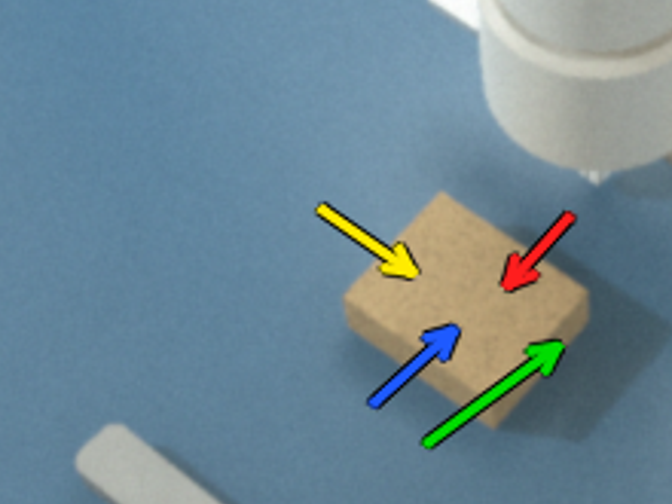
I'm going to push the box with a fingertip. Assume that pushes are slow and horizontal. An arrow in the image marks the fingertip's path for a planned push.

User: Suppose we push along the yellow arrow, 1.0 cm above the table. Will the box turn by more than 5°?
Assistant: No
